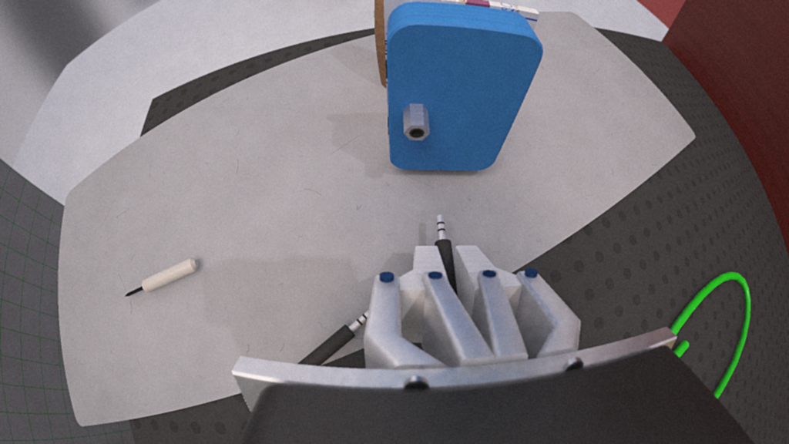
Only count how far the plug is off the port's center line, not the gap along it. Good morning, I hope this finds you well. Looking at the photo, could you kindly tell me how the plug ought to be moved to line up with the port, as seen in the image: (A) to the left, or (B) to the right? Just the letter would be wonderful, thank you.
A

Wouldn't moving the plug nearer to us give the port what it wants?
Yes

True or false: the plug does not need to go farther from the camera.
True

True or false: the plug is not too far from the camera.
False

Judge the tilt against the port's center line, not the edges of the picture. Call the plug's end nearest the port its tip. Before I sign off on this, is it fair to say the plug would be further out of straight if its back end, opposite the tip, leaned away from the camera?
No

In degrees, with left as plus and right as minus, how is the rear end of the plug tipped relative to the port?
-2.6°
